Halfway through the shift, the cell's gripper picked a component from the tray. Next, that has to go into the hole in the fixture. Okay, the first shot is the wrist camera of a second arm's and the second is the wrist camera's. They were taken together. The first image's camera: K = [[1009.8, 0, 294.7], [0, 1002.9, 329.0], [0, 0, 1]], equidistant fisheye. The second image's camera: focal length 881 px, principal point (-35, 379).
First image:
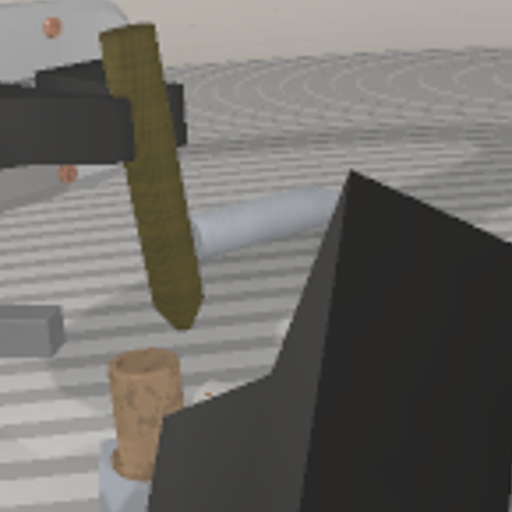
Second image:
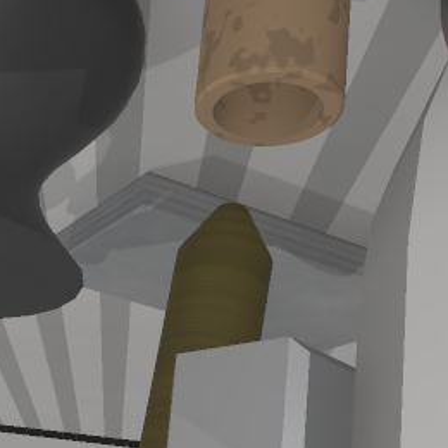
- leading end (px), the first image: (184, 327)
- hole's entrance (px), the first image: (142, 361)
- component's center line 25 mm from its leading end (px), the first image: (162, 219)
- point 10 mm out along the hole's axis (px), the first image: (137, 318)
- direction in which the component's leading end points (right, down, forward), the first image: [0.13, 0.88, 0.45]
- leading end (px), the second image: (232, 210)
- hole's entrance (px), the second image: (267, 112)
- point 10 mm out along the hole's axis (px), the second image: (260, 194)
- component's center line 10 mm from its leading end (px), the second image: (219, 285)
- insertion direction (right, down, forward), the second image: [0.15, -0.96, 0.23]
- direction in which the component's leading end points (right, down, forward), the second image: [0.24, -0.92, 0.30]
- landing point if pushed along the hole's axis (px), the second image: (237, 154)
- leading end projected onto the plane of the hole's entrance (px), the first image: (187, 360)

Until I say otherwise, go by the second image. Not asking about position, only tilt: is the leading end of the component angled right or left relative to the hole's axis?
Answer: right

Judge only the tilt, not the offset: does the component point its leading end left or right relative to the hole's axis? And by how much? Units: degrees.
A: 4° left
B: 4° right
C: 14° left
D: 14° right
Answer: B

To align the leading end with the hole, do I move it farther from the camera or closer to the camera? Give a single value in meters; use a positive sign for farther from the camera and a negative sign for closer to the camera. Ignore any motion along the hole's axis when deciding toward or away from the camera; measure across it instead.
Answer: -0.0094

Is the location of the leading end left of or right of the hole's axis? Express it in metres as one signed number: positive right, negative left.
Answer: -0.0029

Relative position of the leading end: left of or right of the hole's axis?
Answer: left

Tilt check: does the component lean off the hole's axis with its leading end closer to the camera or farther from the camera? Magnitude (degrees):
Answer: 6° farther

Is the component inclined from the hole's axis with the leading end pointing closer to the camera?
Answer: no
